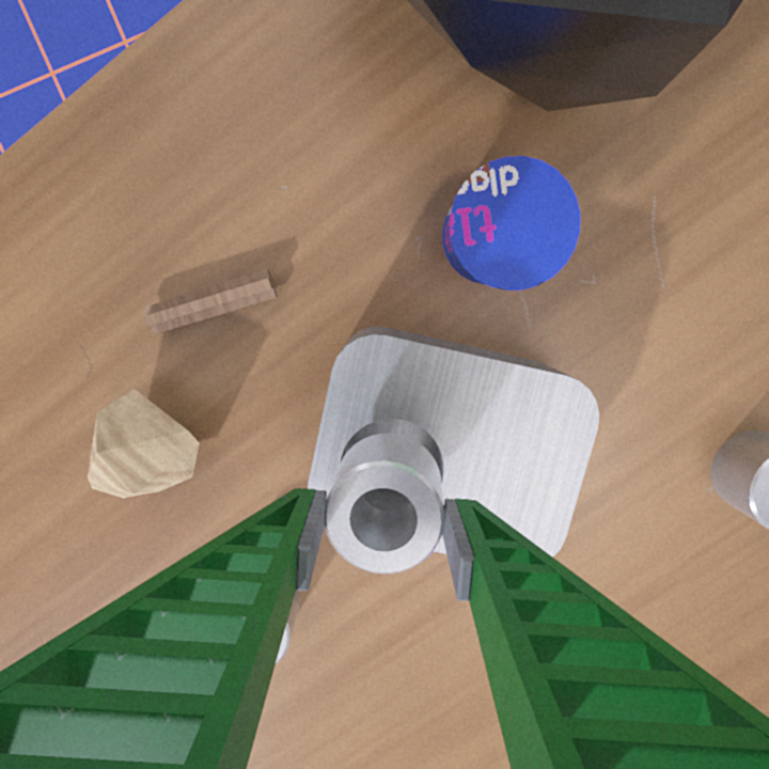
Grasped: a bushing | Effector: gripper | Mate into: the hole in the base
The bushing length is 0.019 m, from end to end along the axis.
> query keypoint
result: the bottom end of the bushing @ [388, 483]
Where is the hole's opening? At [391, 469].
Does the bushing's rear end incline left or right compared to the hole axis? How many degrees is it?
3° left
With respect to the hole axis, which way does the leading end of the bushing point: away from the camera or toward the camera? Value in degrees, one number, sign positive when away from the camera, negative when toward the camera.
-2
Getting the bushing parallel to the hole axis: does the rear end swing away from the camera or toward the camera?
Toward
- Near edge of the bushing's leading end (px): [386, 433]
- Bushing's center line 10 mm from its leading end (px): [386, 501]
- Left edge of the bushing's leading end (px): [336, 484]
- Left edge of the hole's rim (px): [339, 471]
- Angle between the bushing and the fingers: 4°
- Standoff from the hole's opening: 9.5 mm
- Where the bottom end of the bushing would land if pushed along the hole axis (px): [388, 470]
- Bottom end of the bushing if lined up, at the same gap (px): [392, 482]
